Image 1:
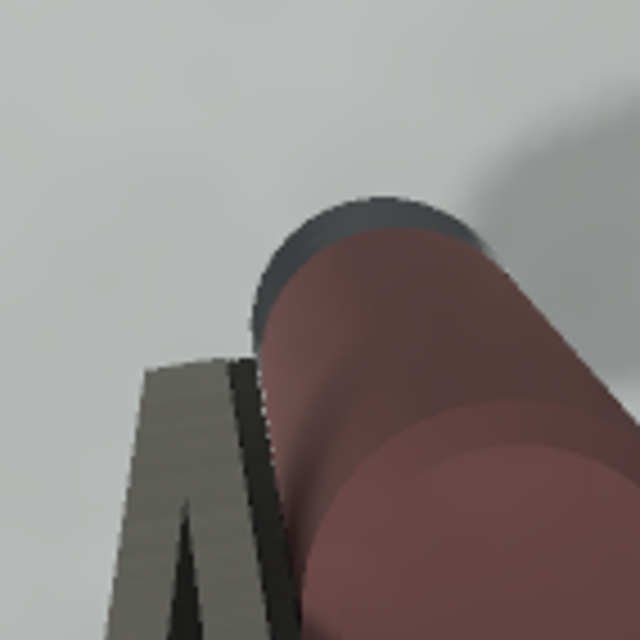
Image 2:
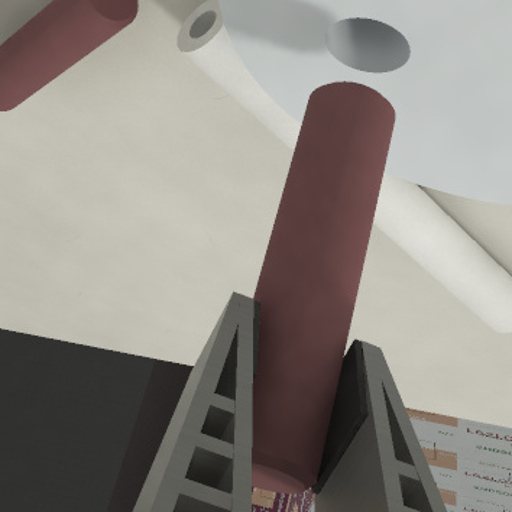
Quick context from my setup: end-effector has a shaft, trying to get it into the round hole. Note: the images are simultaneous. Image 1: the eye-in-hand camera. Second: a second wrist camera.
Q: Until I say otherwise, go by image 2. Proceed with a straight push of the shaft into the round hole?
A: Yes. It's lined up and straight, so guide it straight in.
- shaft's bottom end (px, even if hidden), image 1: [402, 367]
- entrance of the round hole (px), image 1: [386, 332]
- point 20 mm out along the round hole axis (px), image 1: [412, 386]
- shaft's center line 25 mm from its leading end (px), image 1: [440, 449]
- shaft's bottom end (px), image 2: [353, 103]
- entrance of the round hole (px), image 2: [367, 46]
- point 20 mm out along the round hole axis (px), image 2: [343, 144]
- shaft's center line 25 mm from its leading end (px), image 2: [319, 239]
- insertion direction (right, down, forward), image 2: [0.24, -0.80, 0.56]
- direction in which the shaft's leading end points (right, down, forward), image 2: [0.24, -0.79, 0.56]
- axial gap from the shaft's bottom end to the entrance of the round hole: 12.1 mm
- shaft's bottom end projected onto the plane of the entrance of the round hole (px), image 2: [367, 45]
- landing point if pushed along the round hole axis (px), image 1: [387, 335]
